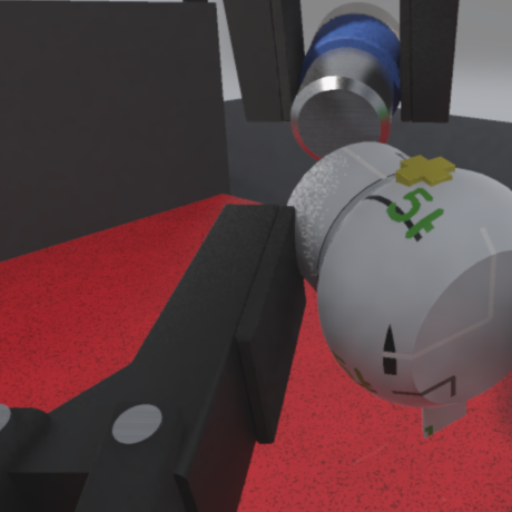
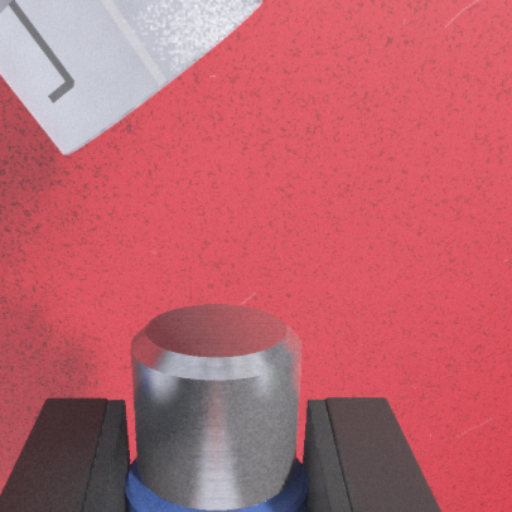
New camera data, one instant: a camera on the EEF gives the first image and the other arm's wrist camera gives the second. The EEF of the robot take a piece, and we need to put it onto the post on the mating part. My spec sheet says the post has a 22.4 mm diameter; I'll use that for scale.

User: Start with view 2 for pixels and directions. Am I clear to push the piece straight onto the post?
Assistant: Not yet. Tilt the piece's tail end 35° right and 2° away from the camera, pivoting on its leading end. Shift the piece 6.2 mm right and 3.0 mm toward the camera. Then slide it straight on.
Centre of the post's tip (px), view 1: x=339, y=127
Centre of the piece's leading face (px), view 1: x=355, y=214
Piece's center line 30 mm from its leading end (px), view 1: x=454, y=301
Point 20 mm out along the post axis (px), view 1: x=326, y=173
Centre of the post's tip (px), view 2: x=216, y=328
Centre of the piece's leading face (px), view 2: x=160, y=79
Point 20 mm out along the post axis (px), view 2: x=215, y=170
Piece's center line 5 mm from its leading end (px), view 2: x=134, y=40
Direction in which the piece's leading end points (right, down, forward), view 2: [0.57, 0.72, 0.39]
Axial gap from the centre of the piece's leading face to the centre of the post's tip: 29.8 mm
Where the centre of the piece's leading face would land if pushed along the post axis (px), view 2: x=168, y=320
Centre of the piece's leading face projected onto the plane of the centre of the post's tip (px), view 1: x=368, y=139
